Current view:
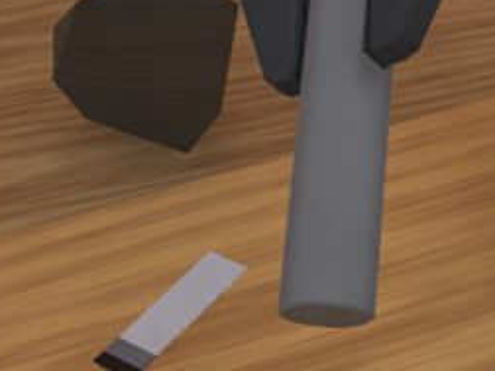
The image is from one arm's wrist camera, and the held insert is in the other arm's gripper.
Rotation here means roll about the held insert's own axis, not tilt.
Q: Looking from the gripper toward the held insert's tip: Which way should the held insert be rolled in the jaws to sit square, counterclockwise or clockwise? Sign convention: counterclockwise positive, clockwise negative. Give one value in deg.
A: -32
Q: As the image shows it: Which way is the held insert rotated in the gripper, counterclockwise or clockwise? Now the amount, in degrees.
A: 32° clockwise
